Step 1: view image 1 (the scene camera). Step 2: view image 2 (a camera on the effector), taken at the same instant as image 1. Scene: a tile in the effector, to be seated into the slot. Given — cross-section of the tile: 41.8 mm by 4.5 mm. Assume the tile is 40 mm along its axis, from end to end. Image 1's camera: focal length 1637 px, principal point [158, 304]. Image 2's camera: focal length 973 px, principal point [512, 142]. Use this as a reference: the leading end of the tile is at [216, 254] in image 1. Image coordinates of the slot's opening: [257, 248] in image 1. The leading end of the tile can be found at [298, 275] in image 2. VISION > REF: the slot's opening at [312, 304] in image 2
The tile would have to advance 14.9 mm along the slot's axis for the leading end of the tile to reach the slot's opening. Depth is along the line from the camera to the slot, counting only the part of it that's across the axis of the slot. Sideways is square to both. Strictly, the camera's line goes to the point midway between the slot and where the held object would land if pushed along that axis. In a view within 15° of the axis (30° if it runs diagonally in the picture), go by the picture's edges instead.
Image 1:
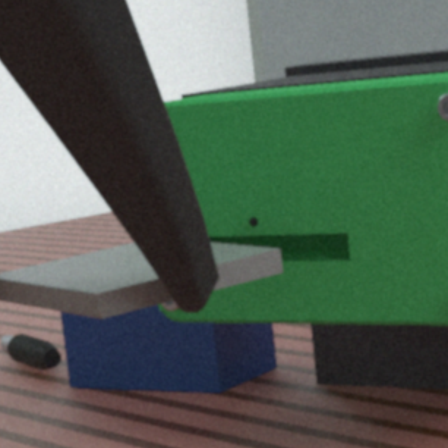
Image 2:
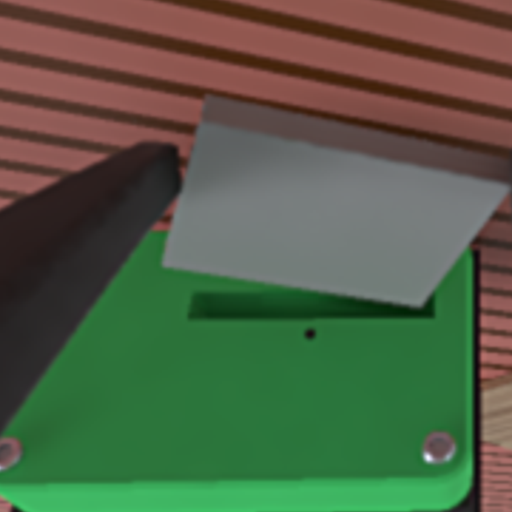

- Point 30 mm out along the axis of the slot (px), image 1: [171, 275]
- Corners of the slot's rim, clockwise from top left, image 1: [170, 237], [347, 232], [350, 260], [173, 263]
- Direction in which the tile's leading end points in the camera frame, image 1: [0.83, -0.21, 0.52]
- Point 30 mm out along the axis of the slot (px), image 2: [287, 222]
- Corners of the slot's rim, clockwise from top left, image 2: [192, 291], [435, 289], [434, 318], [187, 320]
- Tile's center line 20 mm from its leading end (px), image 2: [328, 215]
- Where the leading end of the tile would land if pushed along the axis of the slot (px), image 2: [310, 312]
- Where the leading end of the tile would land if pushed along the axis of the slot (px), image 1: [257, 241]
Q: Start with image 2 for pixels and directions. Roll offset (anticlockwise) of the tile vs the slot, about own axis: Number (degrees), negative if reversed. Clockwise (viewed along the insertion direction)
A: 0
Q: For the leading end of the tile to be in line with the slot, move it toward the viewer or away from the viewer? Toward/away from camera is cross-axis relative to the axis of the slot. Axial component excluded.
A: Away
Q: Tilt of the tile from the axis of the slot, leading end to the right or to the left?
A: Left
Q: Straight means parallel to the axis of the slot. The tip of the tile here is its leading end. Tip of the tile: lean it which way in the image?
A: Right
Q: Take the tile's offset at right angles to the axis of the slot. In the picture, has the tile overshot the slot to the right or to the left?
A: It has overshot to the left.
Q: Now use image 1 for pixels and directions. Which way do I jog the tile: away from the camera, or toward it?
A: away
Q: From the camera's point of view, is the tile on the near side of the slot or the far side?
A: The near side.
